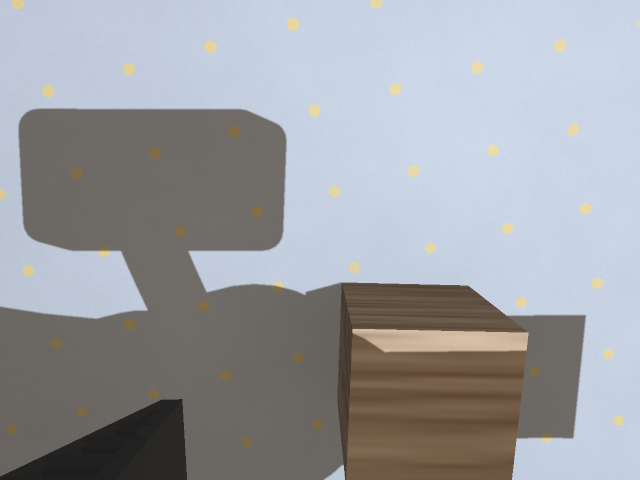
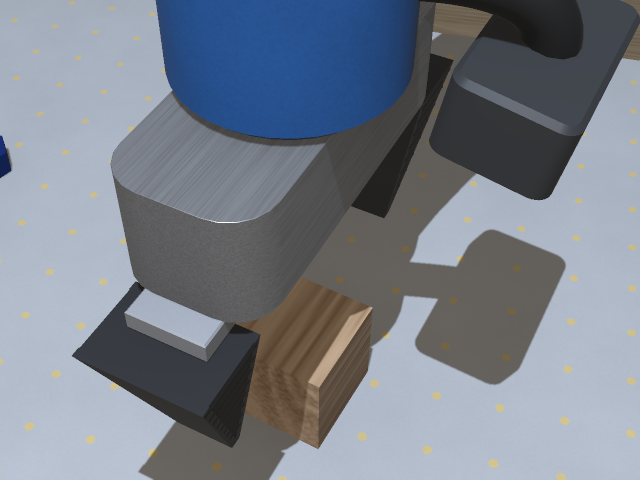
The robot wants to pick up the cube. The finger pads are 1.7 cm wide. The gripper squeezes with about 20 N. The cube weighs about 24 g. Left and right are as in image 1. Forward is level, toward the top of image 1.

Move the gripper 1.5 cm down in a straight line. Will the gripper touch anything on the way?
No
